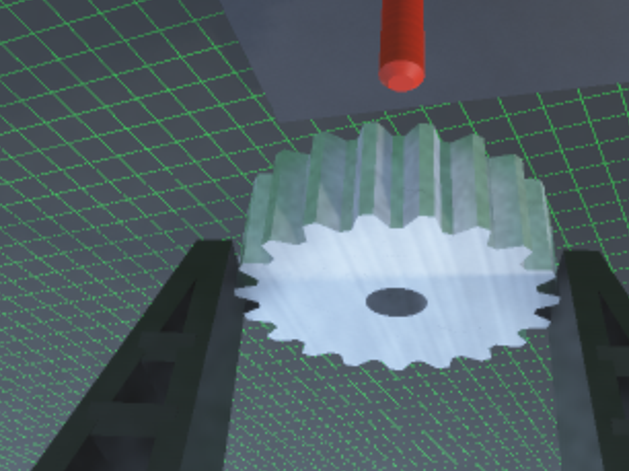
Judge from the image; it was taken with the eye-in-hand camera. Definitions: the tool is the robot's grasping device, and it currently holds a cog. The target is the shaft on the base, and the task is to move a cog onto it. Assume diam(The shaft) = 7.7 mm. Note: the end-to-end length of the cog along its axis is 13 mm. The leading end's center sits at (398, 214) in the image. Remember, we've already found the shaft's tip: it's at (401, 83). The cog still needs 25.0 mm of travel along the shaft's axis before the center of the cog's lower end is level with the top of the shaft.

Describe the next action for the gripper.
It's lined up and straight, so guide it straight on.
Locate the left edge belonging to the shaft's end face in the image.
(388, 83)
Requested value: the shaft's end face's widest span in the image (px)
26 px
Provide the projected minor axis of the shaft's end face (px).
17 px
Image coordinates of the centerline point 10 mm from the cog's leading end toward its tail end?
(397, 279)
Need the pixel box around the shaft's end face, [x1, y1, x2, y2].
[388, 74, 414, 91]
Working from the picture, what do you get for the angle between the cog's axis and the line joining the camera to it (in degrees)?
58 degrees
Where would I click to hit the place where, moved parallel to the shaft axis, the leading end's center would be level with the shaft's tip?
(401, 83)
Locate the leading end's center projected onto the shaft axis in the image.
(398, 214)
